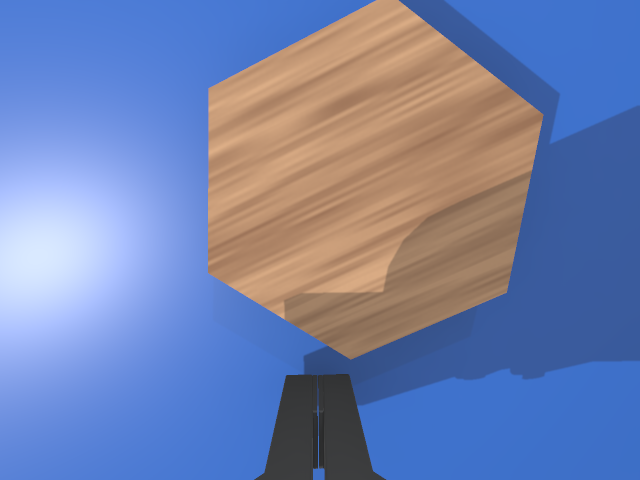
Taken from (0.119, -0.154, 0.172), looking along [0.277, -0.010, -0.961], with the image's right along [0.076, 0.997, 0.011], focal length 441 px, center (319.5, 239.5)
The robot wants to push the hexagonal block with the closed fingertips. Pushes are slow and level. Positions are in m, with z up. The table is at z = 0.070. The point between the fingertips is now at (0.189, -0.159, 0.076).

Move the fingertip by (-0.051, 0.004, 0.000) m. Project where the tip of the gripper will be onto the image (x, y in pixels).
(317, 202)

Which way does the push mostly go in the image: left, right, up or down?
up

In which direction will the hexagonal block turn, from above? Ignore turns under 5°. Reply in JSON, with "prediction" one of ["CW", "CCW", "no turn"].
{"prediction": "CW"}

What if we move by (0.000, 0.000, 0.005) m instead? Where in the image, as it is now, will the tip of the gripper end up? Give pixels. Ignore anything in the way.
(318, 415)
